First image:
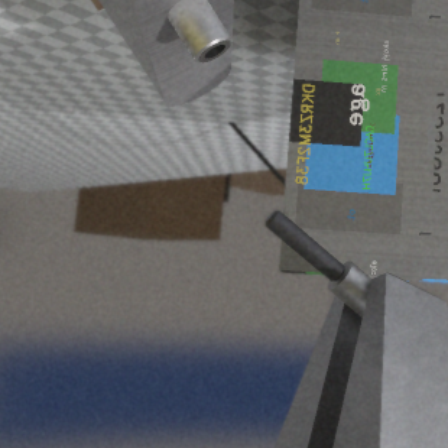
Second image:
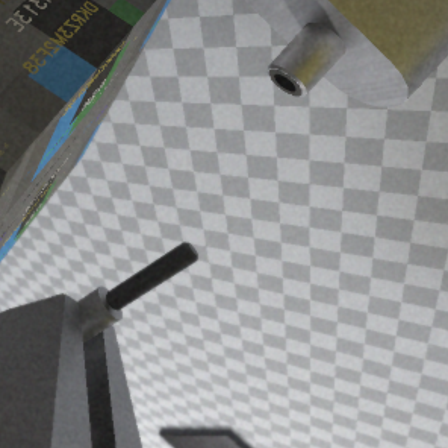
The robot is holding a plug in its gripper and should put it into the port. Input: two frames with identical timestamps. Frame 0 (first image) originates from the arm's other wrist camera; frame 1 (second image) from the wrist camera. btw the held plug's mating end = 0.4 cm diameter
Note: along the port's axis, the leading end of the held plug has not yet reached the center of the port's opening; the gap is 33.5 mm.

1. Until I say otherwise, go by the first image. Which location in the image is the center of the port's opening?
(214, 51)

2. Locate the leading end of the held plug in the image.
(269, 216)

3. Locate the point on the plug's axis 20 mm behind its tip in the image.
(347, 281)

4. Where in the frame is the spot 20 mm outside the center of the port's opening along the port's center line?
(269, 137)

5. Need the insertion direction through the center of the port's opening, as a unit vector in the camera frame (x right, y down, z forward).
[-0.53, -0.84, -0.05]

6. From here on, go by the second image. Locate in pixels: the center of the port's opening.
(285, 82)

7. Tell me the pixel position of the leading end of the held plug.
(193, 249)

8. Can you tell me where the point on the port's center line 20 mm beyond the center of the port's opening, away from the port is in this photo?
(208, 167)

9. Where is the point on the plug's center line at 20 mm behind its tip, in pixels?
(102, 308)

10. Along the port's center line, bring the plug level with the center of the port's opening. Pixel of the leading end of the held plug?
(333, 98)

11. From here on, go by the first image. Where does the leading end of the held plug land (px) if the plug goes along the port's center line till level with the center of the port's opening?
(170, 62)

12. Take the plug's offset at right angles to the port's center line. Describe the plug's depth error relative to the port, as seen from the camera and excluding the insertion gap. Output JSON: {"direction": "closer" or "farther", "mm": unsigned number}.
{"direction": "closer", "mm": 6.9}

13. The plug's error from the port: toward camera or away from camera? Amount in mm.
Toward camera, 6.9 mm.

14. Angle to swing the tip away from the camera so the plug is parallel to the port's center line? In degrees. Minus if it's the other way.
12

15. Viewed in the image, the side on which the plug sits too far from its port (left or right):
Left

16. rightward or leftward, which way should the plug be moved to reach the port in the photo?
rightward

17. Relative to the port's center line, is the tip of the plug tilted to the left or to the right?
left

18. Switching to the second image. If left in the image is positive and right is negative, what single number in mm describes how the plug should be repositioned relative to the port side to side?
+7.8 mm
